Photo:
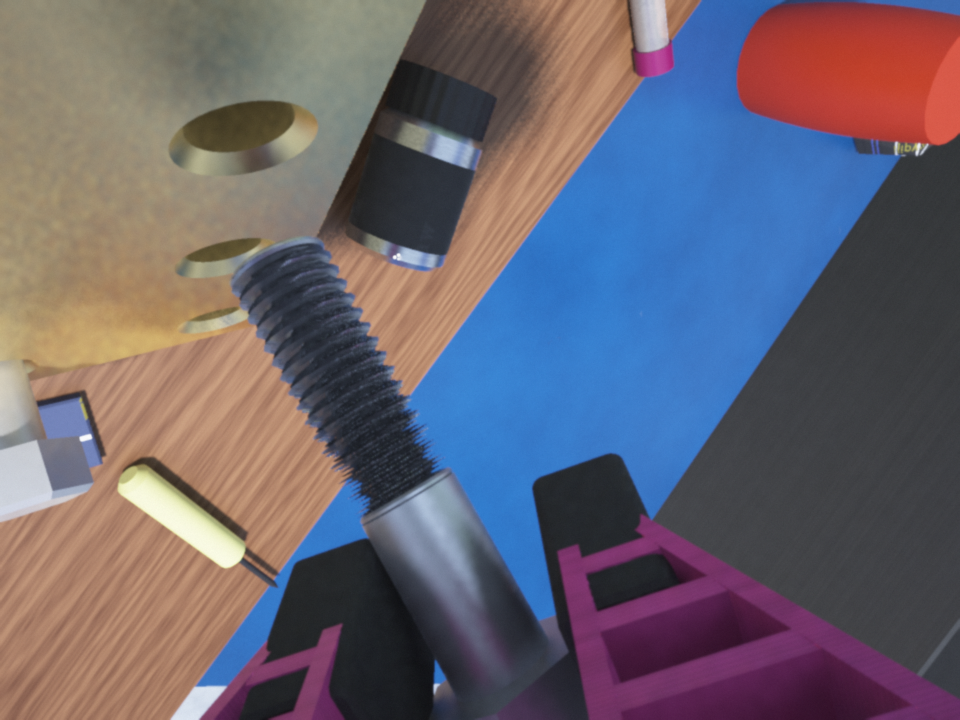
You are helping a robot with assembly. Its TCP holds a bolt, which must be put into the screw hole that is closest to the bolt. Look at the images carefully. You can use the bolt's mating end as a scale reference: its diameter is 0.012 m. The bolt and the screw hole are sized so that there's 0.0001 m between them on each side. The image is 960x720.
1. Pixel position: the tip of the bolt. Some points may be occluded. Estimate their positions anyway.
[276, 262]
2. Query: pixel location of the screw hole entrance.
[246, 141]
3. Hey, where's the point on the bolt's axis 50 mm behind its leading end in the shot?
[493, 650]
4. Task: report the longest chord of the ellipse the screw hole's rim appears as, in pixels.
114 px
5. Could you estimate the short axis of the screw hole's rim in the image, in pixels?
53 px
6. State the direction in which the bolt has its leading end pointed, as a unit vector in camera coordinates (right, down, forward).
[-0.50, -0.86, 0.08]
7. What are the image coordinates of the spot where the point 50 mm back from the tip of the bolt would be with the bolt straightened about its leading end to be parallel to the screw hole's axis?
[419, 682]
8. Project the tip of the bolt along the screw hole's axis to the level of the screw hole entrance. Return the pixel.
[241, 159]
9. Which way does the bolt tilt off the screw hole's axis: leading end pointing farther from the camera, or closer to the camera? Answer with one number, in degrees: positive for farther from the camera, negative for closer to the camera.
+3.6
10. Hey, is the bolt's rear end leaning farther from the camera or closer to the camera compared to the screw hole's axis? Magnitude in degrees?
closer, 3.6 degrees
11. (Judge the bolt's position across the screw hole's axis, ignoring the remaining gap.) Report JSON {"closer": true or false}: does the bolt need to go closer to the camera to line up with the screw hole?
{"closer": true}
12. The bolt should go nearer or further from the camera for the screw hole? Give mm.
Nearer, 4.0 mm.
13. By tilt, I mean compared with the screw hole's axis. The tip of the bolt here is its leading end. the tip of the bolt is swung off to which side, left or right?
left
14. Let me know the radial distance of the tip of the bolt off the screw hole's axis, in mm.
4.1 mm
